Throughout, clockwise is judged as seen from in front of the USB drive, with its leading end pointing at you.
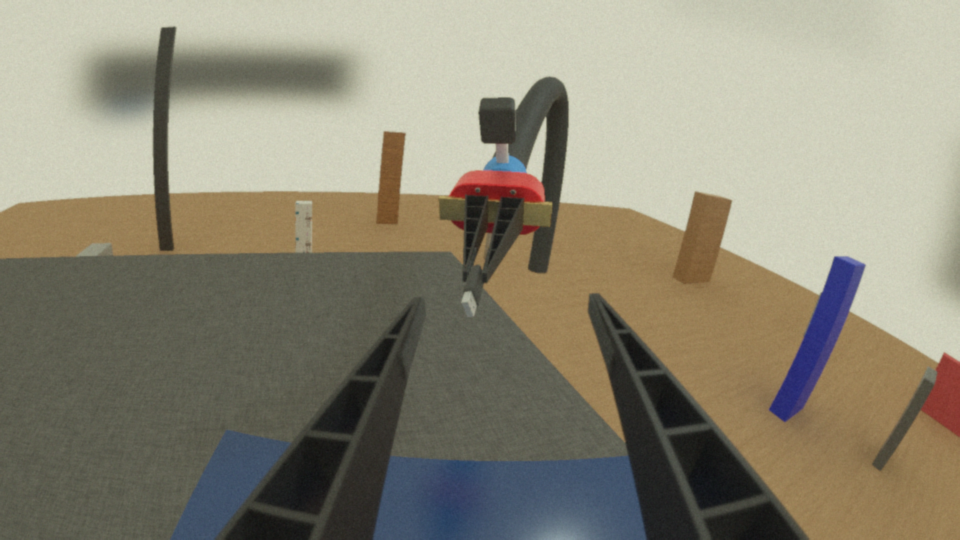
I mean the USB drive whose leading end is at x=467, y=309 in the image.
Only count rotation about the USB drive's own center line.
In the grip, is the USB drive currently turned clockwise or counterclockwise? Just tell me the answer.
counterclockwise
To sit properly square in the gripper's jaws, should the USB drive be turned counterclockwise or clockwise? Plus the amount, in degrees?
clockwise, 18°
